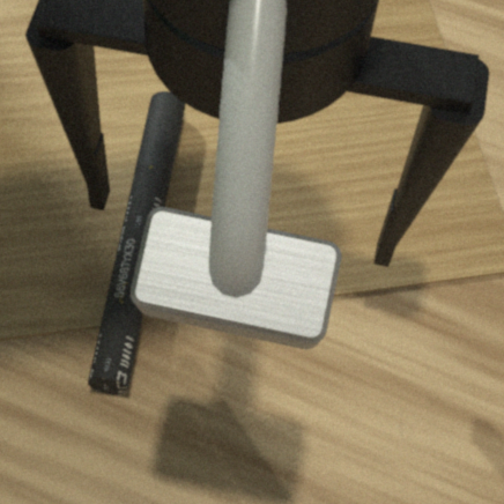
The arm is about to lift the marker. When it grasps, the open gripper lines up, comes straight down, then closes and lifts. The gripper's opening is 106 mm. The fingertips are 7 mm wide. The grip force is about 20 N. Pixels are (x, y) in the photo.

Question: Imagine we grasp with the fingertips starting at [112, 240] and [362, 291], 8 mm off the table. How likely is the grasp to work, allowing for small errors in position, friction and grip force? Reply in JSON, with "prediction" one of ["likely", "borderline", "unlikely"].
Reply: {"prediction": "borderline"}
